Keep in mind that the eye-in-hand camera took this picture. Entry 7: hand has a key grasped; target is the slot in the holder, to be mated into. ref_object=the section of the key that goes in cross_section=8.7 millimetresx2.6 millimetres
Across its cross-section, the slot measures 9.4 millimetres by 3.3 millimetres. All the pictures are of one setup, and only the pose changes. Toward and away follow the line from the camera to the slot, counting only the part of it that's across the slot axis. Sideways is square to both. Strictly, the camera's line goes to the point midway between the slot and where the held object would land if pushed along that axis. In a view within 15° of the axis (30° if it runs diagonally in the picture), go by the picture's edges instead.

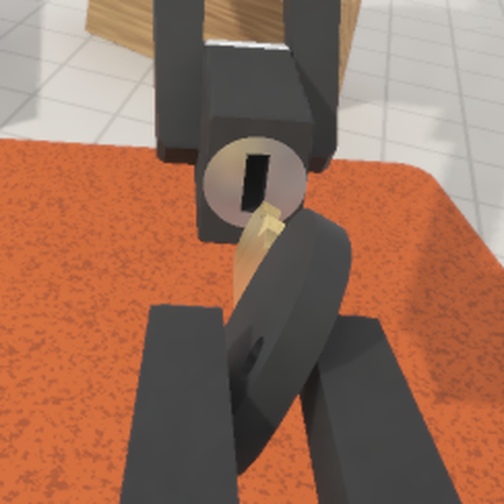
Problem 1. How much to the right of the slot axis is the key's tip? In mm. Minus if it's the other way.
-0.6
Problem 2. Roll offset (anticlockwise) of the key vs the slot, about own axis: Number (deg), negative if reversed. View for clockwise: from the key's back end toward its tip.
-24
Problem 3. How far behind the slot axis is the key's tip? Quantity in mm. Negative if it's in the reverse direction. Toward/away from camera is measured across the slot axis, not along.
2.2
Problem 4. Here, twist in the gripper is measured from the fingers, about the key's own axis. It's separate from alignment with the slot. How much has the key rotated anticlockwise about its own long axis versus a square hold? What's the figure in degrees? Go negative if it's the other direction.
-25

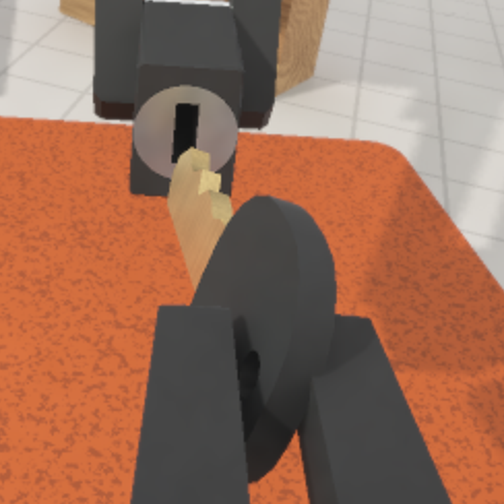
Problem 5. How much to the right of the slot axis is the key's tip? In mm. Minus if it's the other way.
-0.2
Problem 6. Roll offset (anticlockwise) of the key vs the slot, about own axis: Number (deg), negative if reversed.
-19
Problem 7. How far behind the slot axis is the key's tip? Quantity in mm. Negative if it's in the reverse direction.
1.4
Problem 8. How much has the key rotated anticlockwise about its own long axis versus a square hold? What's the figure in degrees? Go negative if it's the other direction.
-18

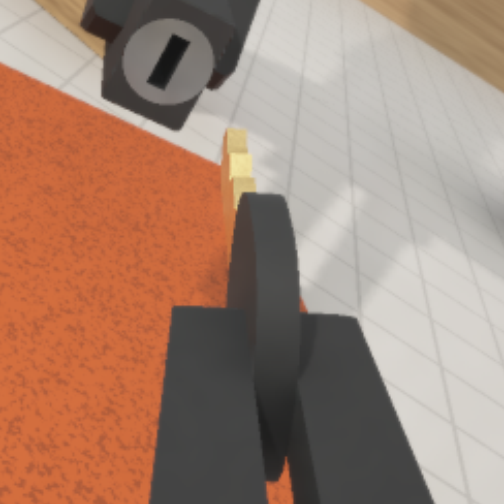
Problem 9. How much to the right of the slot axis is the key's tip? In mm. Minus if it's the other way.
7.0
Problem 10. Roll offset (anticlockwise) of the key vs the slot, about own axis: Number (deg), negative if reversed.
23
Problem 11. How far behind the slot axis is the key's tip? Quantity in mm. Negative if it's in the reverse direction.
2.9
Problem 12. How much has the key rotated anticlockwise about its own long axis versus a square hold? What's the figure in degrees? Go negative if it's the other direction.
0

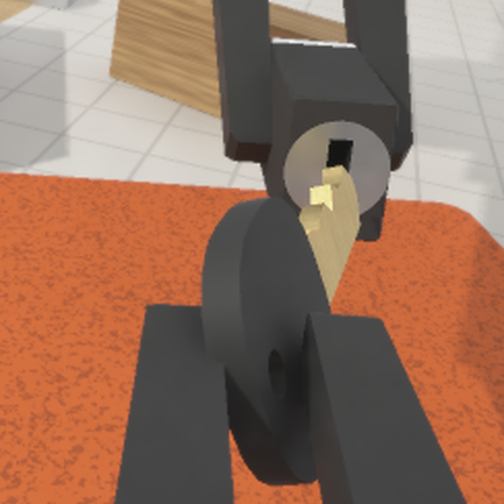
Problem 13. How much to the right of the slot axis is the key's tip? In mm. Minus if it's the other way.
0.0
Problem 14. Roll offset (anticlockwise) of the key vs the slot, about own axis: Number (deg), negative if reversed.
24
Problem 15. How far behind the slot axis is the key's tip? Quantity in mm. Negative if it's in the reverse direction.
0.0
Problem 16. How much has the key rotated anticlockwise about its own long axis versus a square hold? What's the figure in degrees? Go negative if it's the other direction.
24

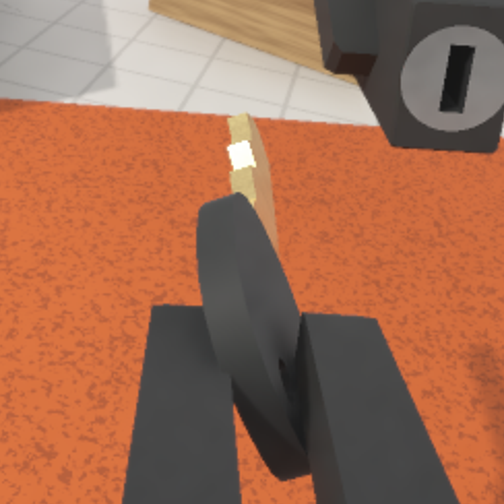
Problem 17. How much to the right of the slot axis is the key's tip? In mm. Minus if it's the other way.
-27.3
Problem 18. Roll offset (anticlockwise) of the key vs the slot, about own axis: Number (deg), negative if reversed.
27
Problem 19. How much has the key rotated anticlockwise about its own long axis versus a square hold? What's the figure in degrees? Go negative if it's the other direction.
27

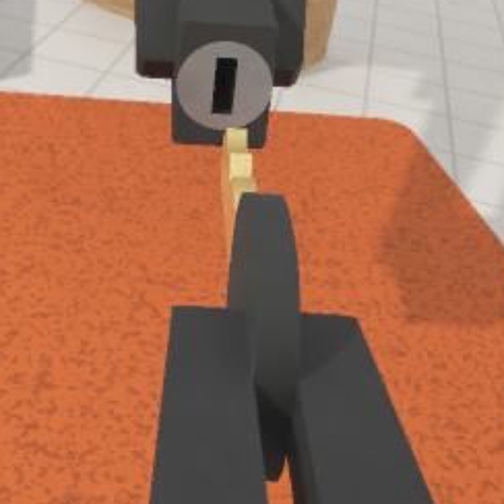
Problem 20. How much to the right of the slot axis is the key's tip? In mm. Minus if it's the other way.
0.0
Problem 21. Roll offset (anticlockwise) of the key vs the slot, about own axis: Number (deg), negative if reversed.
0
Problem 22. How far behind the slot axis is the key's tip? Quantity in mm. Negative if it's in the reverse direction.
0.0
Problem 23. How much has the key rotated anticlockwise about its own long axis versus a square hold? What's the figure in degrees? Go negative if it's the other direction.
0

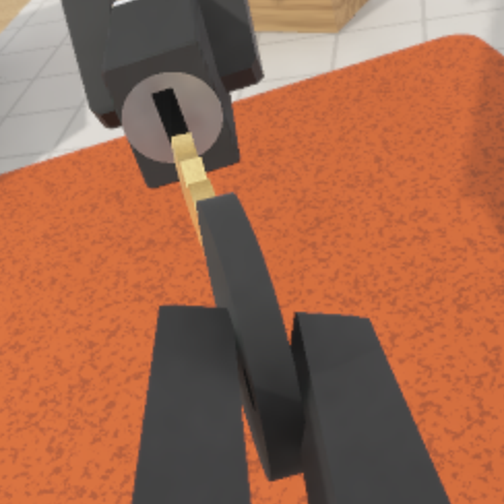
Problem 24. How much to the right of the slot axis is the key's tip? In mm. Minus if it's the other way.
1.3
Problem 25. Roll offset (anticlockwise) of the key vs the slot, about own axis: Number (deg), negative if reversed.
-8
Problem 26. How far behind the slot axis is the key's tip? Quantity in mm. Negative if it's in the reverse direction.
-1.2
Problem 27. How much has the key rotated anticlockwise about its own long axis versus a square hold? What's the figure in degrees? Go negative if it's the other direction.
15

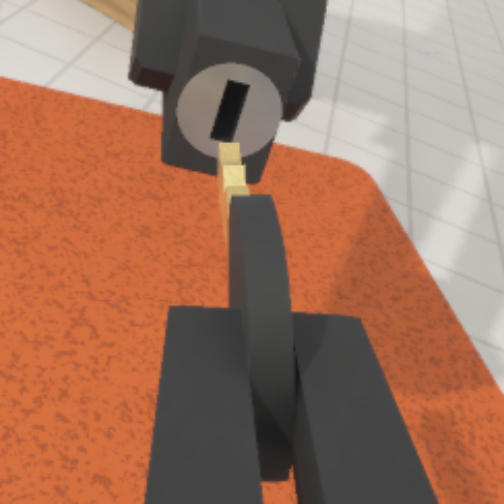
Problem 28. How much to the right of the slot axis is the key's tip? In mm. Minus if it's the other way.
-1.1
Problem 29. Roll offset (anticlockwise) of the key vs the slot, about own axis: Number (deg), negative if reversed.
16
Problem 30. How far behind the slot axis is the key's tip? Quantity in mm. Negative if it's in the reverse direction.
3.5
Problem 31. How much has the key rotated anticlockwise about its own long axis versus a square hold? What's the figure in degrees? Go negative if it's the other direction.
5
